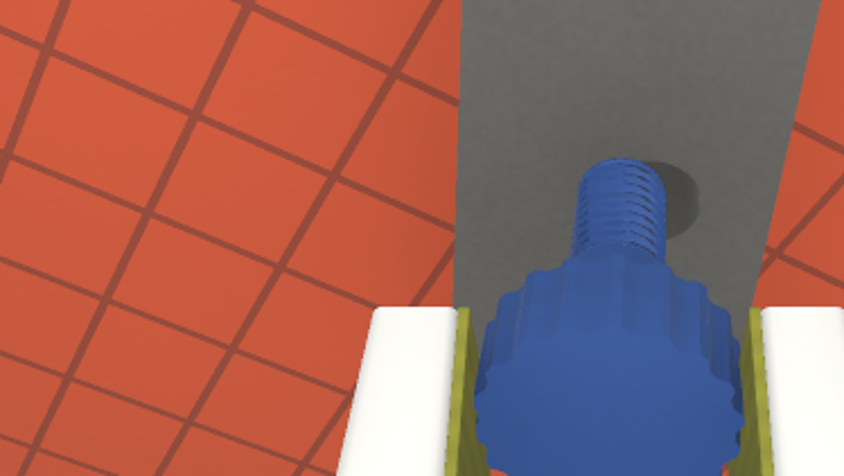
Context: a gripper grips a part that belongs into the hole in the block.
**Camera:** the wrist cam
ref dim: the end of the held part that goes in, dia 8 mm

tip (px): (621,191)
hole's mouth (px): (648,202)
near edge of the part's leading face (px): (621,156)
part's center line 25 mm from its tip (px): (608,402)
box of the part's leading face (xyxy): [578, 156, 664, 225]
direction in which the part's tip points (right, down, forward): [0.05, -0.54, 0.84]
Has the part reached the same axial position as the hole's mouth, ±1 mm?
yes
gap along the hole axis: 0.3 mm
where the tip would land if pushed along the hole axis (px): (621,189)
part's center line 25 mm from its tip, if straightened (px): (617,413)
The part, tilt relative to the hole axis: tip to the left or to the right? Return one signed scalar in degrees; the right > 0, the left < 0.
1
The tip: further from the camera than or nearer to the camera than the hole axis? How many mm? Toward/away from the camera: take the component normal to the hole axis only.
nearer, 1.5 mm
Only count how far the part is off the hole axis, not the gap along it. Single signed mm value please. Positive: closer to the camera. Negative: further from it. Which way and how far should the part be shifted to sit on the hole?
-1.5
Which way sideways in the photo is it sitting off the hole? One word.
left
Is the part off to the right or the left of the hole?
It's off to the left.
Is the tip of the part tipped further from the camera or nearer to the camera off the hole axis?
further
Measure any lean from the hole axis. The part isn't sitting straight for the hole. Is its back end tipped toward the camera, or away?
Toward
